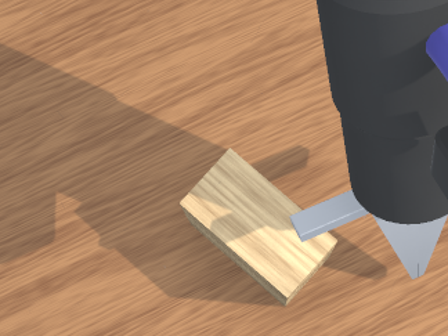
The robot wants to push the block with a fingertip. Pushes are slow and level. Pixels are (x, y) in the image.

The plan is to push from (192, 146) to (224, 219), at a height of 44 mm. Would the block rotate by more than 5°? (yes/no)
yes

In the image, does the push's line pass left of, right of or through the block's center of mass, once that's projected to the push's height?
Left of it
